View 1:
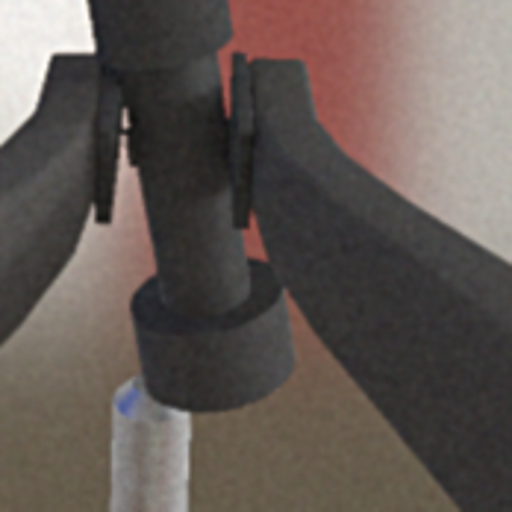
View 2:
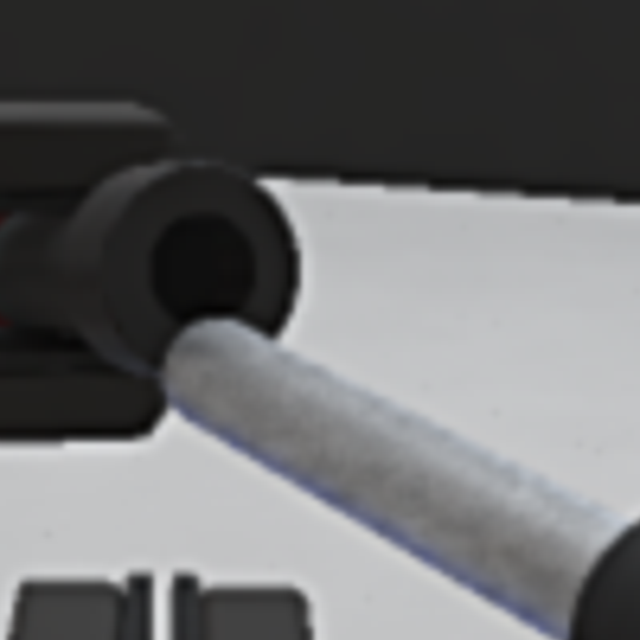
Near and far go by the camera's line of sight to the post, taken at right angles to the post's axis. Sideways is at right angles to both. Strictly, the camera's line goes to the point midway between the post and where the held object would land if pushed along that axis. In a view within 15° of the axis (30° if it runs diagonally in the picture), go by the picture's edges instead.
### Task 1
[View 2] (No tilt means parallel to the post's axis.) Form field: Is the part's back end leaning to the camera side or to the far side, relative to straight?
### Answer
The back end leans 6° to the far side.
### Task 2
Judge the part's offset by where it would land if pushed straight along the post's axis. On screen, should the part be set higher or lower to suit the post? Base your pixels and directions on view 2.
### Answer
lower
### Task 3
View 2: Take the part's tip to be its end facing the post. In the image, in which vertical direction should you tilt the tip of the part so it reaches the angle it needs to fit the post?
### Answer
Down
